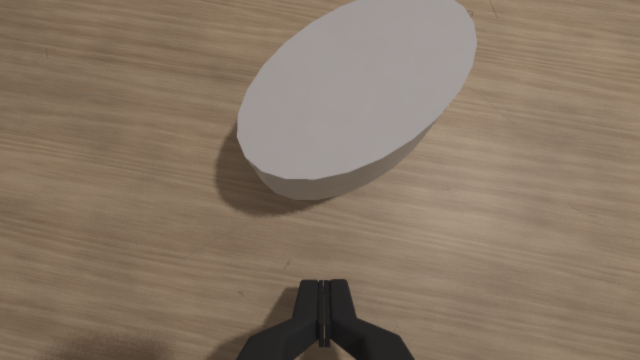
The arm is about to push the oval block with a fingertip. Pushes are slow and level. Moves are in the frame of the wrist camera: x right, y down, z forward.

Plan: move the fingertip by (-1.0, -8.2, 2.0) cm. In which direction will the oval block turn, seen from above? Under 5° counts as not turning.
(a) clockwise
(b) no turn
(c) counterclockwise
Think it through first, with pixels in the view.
The push goes from (323, 290) to (302, 104).
In the view, it goes mostly up.
The center of mass is at (355, 101). Projected to the push's height, it's at (354, 107).
The push's line passes left of the center of mass.
Pushing up, left of the center of mass, turns it clockwise.
Answer: a

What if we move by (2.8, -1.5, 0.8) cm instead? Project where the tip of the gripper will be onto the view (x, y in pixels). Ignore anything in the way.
(386, 249)

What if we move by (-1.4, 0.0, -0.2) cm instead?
(288, 292)

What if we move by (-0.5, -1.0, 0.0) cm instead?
(312, 265)
